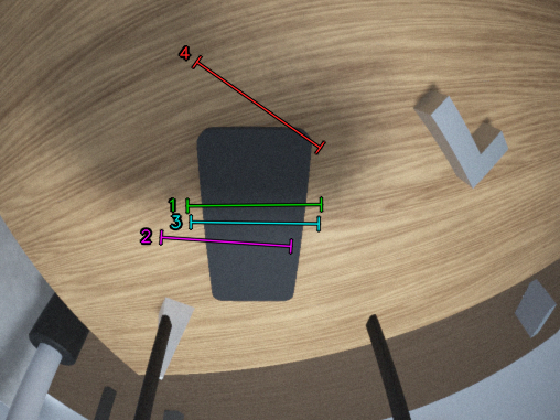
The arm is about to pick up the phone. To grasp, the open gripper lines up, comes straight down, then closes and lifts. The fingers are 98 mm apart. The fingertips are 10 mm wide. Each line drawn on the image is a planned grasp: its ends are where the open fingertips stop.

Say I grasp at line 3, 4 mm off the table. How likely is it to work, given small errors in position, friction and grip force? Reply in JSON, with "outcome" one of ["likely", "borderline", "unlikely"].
{"outcome": "likely"}
